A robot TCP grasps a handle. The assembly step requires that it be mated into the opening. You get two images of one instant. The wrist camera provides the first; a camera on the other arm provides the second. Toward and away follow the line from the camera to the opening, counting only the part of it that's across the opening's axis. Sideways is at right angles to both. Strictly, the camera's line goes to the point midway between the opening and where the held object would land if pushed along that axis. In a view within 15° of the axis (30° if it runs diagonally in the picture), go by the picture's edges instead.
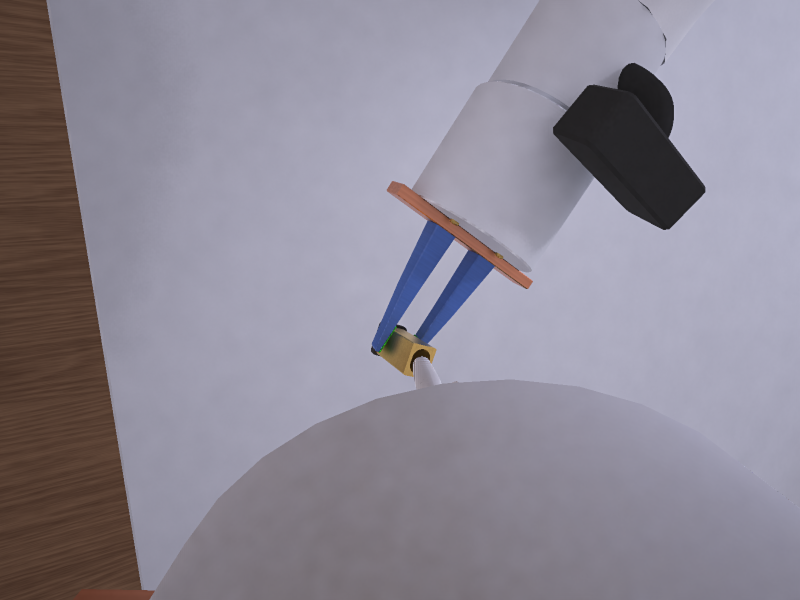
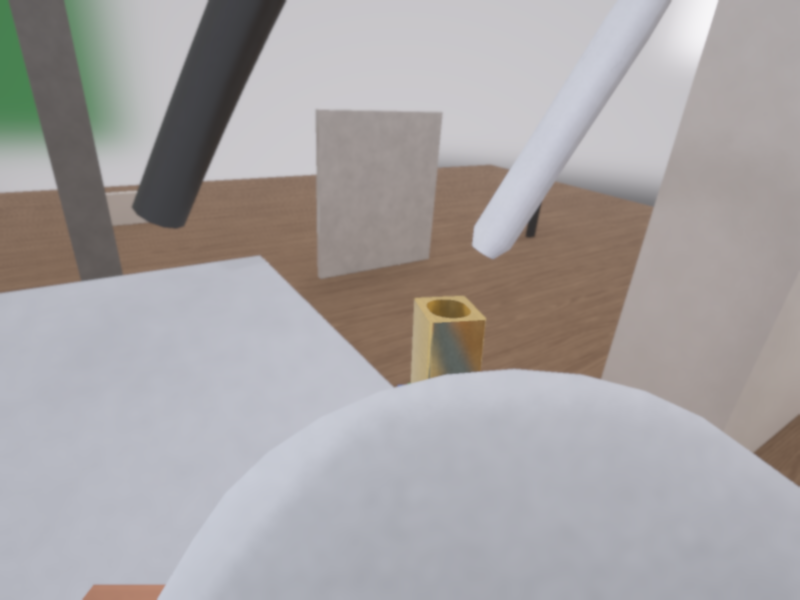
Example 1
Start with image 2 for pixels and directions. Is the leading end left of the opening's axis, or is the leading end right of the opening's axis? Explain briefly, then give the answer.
Leading end at (482, 252), opening at (448, 308)
Gap along the axis ≈ 14.1 mm
Pushed straight in, it lands at (477, 307)
Its miss has a component of 29.1 px right
Scale that way ≈ 4.1 px/mm
Offset = 29.1 / 4.1 = 7.1 mm
Final answer: right

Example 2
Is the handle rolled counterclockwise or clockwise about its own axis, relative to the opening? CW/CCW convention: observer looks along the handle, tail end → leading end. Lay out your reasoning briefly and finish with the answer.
Across its leading end, its midline runs from (476, 248) to (489, 255)
Matched to the opening, that would run from (474, 247) to (490, 256)
So it's rolled about 16° counterclockwise
Final answer: counterclockwise

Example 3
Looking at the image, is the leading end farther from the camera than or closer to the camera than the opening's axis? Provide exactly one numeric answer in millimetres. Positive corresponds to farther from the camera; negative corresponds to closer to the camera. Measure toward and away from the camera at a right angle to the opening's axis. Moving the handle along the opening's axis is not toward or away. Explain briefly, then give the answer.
Image 2: leading end at (482, 252), opening at (448, 308)
Image 1: leading end at (421, 367), opening at (420, 361)
Let g be the gap along the axis, d the offset away from image 2's camera, and s the offset to the right in image 2
s ≈ 7.1 mm
In image 2 it looks 13.8 mm out along the axis: 0.93 g + 0.36 d - 0.01 s = 13.8
In image 1 it looks 1.8 mm across the axis (down is positive): 1.0 d - 0.05 s = 1.8
Solving: g = 14.1 mm, d = 2.2 mm
Final answer: 2.2

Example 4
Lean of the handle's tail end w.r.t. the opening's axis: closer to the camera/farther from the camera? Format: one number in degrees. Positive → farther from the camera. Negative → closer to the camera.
6

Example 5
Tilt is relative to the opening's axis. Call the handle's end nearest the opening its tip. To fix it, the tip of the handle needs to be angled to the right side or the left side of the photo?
It needs to be angled to the right side.

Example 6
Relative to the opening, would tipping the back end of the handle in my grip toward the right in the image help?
No
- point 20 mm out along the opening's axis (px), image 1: (440, 375)
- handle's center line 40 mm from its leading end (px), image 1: (426, 381)
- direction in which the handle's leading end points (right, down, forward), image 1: [0.00, 0.01, 1.00]
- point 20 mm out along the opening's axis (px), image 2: (453, 227)
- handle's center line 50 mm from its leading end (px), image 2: (615, 46)
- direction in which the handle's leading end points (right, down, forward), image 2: [-0.50, 0.82, 0.28]
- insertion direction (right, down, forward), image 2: [-0.03, 0.94, 0.35]
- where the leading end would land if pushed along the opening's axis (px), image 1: (407, 357)
